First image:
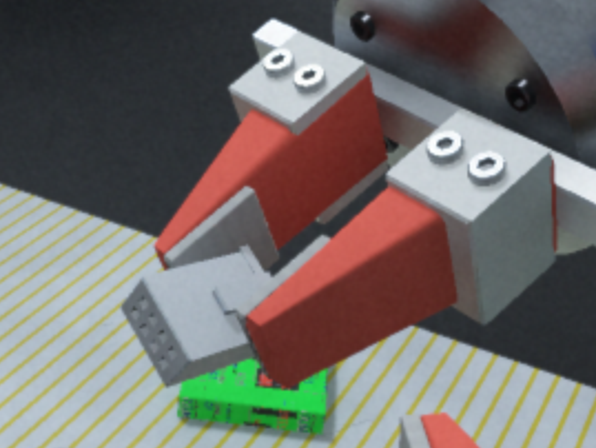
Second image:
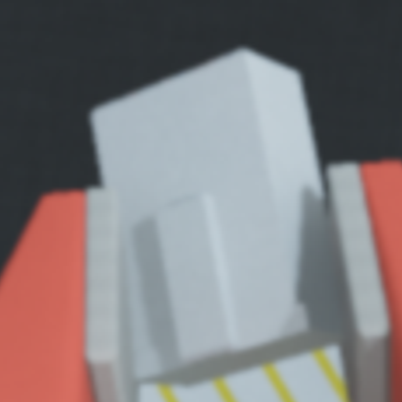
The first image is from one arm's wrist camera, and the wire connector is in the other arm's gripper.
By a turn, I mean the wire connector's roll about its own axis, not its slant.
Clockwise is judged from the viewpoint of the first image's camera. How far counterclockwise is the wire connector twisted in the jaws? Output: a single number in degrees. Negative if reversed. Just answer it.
-30.5
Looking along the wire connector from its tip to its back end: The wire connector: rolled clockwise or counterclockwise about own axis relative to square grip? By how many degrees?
clockwise, 30.5°
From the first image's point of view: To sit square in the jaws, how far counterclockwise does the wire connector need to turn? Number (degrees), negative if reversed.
30.5
